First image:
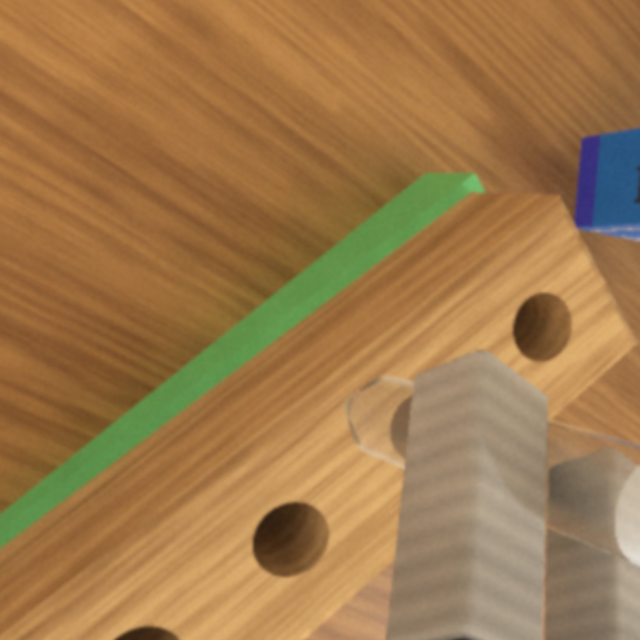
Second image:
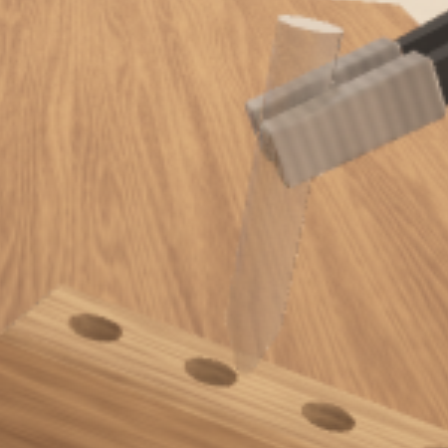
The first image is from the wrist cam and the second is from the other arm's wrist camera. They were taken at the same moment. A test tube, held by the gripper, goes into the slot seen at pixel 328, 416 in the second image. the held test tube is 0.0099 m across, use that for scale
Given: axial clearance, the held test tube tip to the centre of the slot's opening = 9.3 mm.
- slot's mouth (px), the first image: (291, 539)
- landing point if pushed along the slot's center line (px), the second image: (230, 416)
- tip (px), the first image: (352, 404)
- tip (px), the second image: (243, 371)
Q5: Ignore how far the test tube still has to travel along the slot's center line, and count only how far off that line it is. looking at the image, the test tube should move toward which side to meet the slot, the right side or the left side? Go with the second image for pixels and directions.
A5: the right side
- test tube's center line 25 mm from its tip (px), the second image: (271, 229)
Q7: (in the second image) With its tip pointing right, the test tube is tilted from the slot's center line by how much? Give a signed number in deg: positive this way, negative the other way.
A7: +4.8
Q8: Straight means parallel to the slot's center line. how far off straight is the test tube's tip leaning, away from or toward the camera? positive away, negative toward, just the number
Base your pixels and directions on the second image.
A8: -2.9°
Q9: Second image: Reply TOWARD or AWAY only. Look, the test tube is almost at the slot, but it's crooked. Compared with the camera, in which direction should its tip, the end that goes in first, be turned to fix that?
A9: AWAY
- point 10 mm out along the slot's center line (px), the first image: (317, 562)
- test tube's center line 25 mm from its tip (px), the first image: (460, 442)
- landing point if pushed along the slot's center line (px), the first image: (325, 392)
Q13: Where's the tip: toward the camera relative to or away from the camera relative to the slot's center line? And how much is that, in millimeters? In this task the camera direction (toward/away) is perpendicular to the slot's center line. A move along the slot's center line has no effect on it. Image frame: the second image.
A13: 11 mm toward
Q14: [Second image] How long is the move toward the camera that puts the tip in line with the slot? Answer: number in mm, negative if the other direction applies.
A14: -11
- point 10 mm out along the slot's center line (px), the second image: (344, 369)
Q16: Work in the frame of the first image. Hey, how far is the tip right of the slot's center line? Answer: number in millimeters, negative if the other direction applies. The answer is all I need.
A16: +6
